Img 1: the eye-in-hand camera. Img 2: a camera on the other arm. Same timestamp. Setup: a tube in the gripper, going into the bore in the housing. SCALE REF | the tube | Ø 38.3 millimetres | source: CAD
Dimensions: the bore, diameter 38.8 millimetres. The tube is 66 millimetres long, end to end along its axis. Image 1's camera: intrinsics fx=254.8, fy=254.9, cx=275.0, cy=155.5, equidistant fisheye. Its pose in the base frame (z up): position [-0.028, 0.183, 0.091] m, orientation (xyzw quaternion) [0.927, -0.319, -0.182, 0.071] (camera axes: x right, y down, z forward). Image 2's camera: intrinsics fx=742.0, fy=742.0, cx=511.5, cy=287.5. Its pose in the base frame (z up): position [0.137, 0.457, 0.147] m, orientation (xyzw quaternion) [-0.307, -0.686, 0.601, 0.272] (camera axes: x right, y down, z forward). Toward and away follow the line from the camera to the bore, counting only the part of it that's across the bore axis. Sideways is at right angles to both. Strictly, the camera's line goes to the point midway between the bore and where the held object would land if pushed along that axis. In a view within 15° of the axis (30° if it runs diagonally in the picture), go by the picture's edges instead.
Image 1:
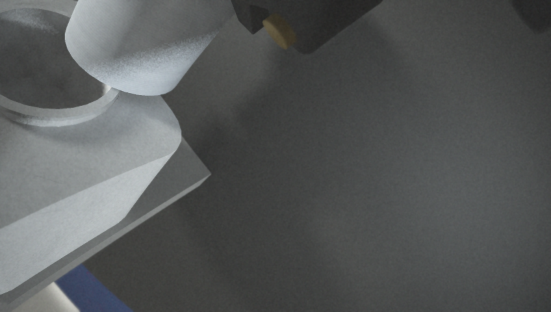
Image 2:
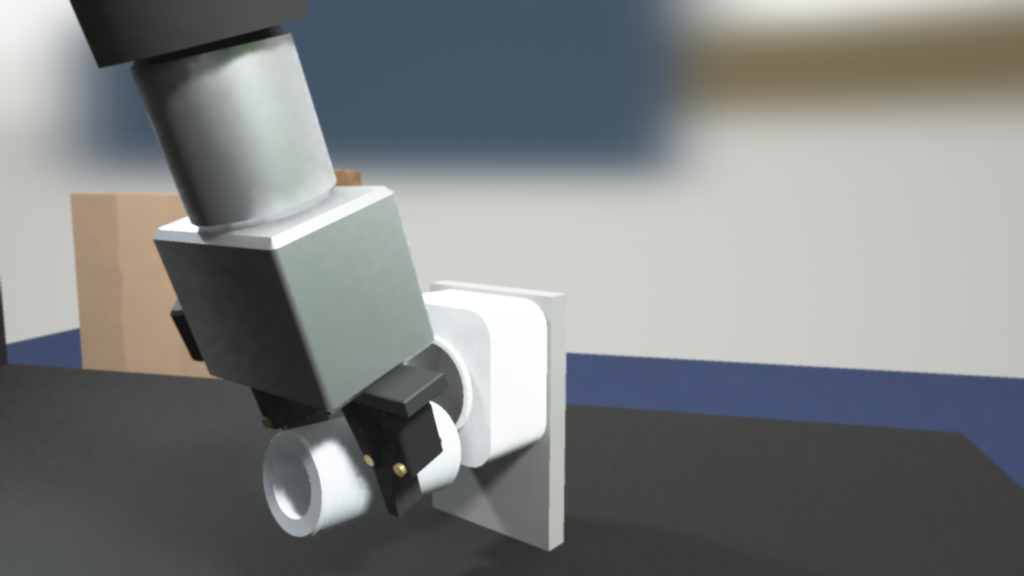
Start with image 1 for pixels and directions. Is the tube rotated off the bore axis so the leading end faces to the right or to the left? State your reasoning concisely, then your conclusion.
Leading end at (125, 49)
10 mm back along its center line: (142, 20)
If it were straight, that would be at (143, 20)
The difference has a component of 1.1 px to the left
At about 3.39 px/mm, that's 1.1 / 3.39 = 0.3 mm
Its rear end leans asin(0.3 / 10) = 2° that way, so its leading end points to the right
Answer: right
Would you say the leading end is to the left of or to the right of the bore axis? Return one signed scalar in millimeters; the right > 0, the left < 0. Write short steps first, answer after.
Leading end at (125, 49), bore at (47, 48)
Gap along the axis ≈ 1.1 mm
Pushed straight in, it lands at (124, 52)
Its miss has a component of 70.4 px to the right
Scale that way ≈ 3.51 px/mm
Offset = 70.4 / 3.51 = 20.1 mm
Answer: 20.1
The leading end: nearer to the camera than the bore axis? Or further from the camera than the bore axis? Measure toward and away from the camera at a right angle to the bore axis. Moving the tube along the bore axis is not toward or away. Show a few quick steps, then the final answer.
Image 1: leading end at (125, 49), bore at (47, 48)
Image 2: leading end at (427, 445), bore at (429, 387)
Let g be the gap along the axis, d the offset away from image 1's camera, and s the offset to the right in image 1
s ≈ 20.0 mm
In image 1 it looks 6.5 mm out along the axis: 0.85 g + 0.52 d - 0.09 s = 6.5
In image 2 it looks 22.9 mm across the axis (down is positive): 0.84 d + 0.54 s = 22.9
Solving: g = 1.0 mm, d = 14.4 mm
Answer: further
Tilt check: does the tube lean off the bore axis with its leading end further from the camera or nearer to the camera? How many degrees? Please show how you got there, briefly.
If it were straight, the tube would be seen about 64° from end-on
It's seen about 62° from end-on
Its rear end leans 64 - 62 = 2° nearer to the camera, so its leading end points further from the camera
Answer: 2 deg further
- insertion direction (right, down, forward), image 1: [-0.71, 0.59, 0.38]
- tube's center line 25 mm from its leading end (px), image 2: (381, 458)
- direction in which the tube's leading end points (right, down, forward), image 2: [0.64, -0.05, 0.77]
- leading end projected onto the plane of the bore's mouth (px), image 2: (429, 444)
